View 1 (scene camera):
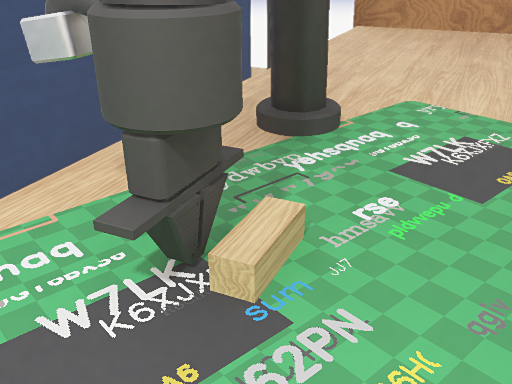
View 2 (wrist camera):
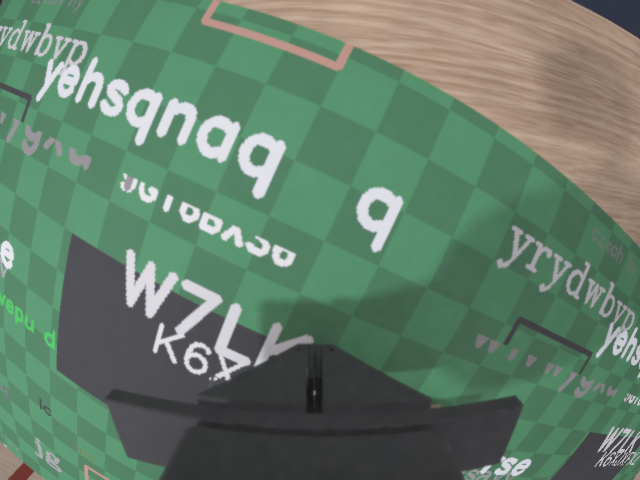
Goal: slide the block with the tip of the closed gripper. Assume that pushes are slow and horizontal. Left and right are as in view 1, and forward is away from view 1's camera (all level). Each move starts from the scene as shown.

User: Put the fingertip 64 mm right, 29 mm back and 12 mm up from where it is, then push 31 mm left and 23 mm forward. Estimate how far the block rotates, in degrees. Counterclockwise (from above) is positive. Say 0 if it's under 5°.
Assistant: -34

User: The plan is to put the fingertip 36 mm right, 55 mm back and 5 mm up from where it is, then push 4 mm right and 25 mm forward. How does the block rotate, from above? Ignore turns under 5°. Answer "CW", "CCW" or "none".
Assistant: none

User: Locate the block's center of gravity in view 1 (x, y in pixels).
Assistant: [260, 244]

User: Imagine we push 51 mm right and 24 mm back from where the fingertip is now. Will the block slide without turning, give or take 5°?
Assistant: No.

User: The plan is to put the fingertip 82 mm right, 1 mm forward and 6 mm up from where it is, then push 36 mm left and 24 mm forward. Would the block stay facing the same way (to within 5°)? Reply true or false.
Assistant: false

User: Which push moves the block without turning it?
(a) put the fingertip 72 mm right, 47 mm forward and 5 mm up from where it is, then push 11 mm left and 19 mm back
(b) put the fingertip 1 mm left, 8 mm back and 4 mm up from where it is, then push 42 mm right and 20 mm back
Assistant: (a)

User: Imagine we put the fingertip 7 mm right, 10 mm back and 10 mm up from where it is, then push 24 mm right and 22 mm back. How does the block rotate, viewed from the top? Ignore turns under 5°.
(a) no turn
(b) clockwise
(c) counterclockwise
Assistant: c

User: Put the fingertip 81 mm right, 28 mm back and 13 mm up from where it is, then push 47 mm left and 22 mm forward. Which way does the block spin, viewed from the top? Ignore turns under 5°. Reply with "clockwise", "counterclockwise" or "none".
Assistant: clockwise

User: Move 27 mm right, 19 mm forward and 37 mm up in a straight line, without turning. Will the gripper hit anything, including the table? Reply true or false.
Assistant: false

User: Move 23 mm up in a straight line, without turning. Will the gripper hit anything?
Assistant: No.

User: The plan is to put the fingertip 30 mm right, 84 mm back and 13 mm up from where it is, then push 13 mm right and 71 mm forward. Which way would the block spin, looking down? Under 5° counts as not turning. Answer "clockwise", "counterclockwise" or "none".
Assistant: none

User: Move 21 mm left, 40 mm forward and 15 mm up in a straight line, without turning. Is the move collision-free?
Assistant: Yes.

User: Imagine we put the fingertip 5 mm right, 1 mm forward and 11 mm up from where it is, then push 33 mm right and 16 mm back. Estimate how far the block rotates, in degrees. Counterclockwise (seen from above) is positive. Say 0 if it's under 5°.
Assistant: 29

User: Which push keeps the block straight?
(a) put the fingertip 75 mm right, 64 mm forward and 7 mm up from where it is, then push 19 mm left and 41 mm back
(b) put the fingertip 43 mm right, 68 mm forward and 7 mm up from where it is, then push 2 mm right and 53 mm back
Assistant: (a)
